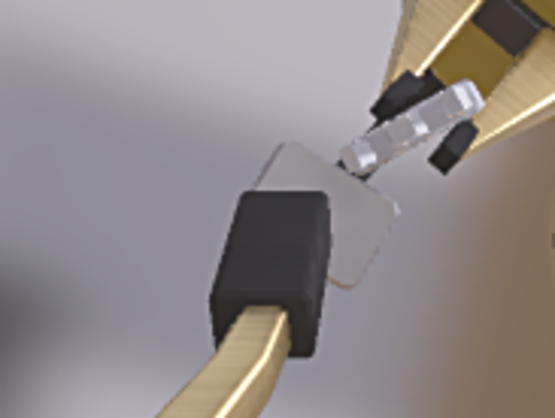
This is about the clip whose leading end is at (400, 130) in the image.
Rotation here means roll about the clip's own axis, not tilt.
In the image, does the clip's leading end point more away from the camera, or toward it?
Toward
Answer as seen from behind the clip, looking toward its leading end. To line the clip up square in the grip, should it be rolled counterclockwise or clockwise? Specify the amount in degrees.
Clockwise, 21°
